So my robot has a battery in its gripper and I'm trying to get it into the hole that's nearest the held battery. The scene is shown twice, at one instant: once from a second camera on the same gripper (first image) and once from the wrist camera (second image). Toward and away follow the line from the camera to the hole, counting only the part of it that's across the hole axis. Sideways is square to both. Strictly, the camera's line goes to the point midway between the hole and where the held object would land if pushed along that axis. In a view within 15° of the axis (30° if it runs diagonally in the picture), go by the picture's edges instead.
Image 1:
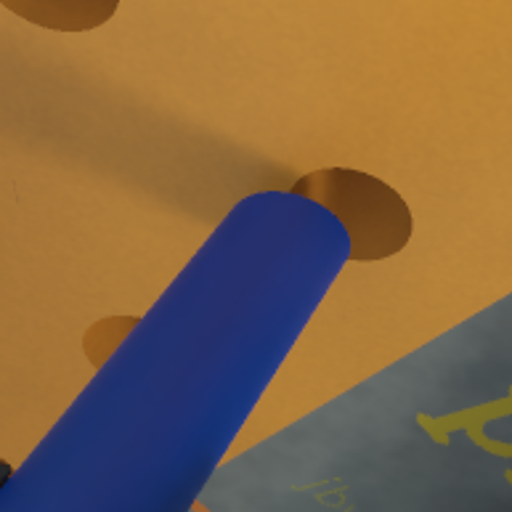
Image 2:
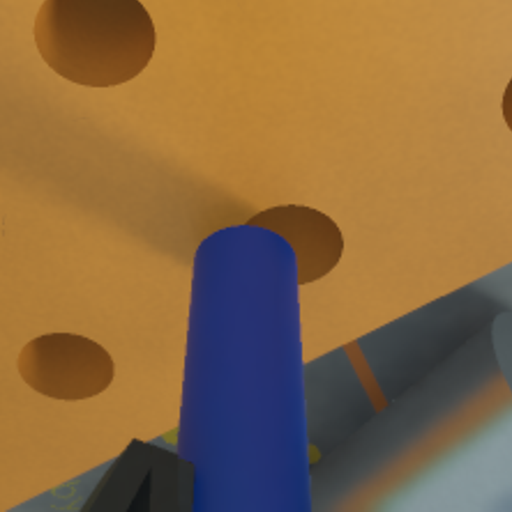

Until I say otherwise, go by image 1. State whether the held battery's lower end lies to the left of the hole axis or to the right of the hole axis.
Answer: Left

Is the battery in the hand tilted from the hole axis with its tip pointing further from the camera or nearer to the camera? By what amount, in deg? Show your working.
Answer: Tip at [292, 231]
20 mm back along its center line: [126, 462]
If it were straight, that would be at [123, 454]
The difference has a component of 6.6 px further from the camera
At about 9.01 px/mm, that's 6.6 / 9.01 = 0.7 mm
Its rear end leans asin(0.7 / 20) = 2° that way, so its tip points nearer to the camera
Final answer: Nearer, 2°

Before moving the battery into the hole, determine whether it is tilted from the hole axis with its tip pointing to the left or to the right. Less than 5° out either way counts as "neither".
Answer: neither

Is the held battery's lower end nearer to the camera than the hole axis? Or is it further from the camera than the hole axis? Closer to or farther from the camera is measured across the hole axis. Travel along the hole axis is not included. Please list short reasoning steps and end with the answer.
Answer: Image 1: tip at [292, 231], hole at [350, 215]
Image 2: tip at [245, 260], hole at [290, 246]
Let g be the gap along the axis, d the offset away from image 1's camera, and s the offset to the right in image 1
s ≈ -3.2 mm
In image 1 it looks 3.1 mm out along the axis: 0.78 g + 0.63 d + 0.01 s = 3.1
In image 2 it looks -4.7 mm across the axis (right is positive): -0.68 d + 0.74 s = -4.7
Solving: g = 1.2 mm, d = 3.4 mm
Final answer: Further
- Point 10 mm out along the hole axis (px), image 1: [285, 309]
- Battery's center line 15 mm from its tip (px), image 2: [243, 399]
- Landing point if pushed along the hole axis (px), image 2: [245, 250]
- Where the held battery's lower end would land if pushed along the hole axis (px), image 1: [301, 221]
